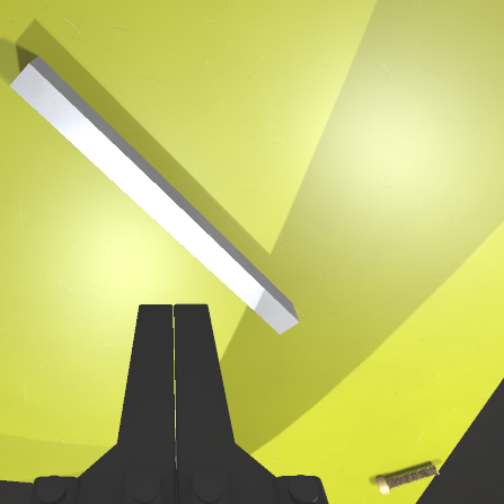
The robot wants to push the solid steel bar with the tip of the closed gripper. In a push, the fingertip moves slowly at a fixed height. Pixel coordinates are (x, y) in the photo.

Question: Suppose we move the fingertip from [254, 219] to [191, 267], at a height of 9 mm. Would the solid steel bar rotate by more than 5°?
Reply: Yes
